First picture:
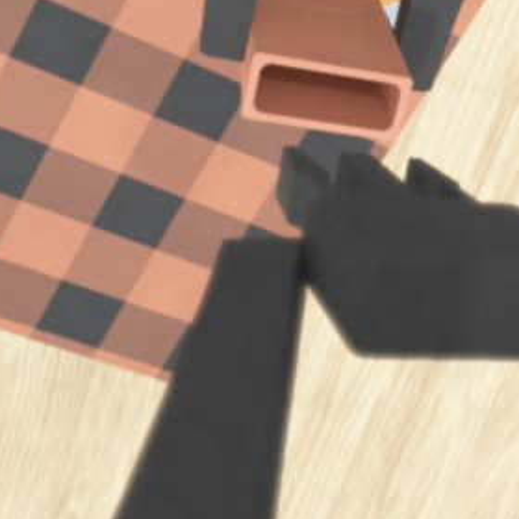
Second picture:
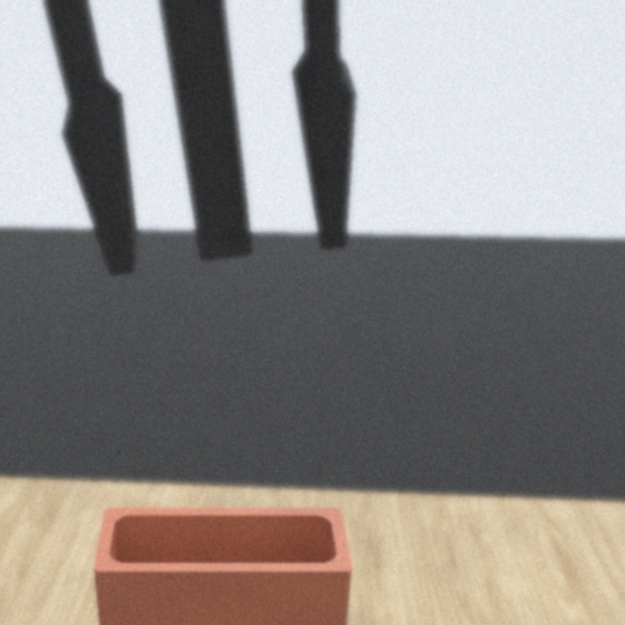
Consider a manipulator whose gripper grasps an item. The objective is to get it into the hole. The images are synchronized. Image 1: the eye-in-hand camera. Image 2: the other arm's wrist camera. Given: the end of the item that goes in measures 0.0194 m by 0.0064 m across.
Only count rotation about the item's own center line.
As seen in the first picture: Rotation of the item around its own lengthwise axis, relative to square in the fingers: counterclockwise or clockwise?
Clockwise
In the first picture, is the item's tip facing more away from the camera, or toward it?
Away
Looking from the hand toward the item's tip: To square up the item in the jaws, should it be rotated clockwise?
No
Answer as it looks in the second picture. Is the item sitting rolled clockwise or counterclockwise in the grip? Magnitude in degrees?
11.2° clockwise
